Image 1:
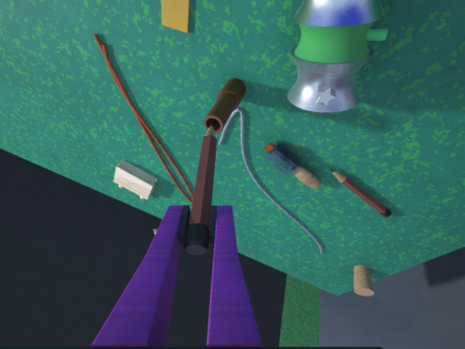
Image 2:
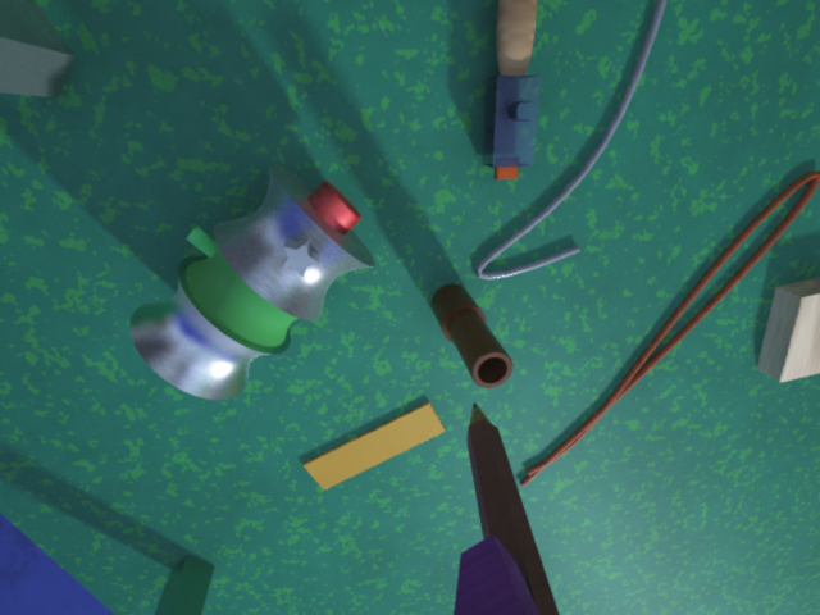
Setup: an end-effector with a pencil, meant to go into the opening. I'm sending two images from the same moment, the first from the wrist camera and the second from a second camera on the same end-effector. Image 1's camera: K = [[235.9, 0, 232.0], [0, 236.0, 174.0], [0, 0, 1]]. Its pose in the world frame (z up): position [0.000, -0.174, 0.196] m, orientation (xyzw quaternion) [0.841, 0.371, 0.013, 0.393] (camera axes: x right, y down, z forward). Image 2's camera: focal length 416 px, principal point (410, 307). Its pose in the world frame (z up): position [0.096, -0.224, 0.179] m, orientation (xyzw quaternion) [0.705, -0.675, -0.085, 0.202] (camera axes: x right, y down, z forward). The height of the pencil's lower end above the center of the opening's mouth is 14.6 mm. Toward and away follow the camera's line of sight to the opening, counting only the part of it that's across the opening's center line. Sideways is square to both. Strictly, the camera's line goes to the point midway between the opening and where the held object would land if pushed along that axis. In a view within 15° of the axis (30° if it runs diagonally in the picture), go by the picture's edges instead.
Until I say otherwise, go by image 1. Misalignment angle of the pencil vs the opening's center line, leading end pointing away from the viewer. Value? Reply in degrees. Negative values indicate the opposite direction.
10
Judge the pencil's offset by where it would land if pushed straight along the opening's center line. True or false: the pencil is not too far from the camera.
True
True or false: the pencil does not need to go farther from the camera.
False
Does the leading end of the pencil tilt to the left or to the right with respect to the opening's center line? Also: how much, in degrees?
left, 12 degrees
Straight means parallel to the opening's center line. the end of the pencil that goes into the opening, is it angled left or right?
left
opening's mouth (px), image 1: (213, 124)
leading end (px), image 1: (211, 124)
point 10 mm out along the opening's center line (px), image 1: (208, 132)
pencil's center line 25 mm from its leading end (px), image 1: (208, 147)
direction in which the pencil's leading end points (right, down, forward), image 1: [0.00, -0.67, 0.74]
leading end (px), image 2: (474, 404)
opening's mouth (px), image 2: (492, 370)
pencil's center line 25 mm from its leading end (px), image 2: (485, 447)
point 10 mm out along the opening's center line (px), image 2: (502, 386)
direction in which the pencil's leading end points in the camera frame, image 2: [0.04, -0.22, 0.97]
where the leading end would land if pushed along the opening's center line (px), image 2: (462, 378)
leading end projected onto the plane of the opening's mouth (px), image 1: (218, 113)
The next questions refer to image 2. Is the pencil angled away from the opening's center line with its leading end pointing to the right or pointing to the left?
right
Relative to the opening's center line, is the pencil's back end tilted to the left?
yes
